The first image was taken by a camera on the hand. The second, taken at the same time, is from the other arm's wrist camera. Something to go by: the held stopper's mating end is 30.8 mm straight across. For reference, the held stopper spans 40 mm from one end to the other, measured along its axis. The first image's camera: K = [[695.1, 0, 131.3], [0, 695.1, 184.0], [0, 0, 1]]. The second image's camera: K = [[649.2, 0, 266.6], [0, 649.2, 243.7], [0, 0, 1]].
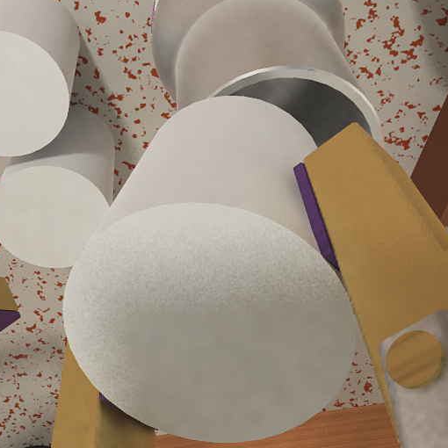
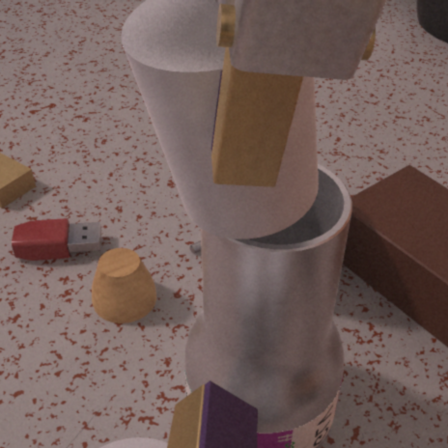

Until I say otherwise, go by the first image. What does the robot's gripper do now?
Tilt the held stopper's back end 8° right and 8° away from the camera, pivoting on its leading end. Move the held stopper 8.3 mm right and 2.8 mm away from the camera. Then guide it straight in.
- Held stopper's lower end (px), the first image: [232, 181]
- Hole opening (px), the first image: [280, 162]
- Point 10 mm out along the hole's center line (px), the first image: [288, 194]
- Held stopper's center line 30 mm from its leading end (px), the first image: [212, 284]
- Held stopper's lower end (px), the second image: [250, 189]
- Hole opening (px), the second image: [276, 197]
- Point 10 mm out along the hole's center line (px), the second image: [278, 162]
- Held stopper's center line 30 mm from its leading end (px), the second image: [225, 67]
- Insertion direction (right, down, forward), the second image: [-0.05, 0.72, 0.69]
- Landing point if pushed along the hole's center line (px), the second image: [249, 215]
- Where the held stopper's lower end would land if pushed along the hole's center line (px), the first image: [228, 159]
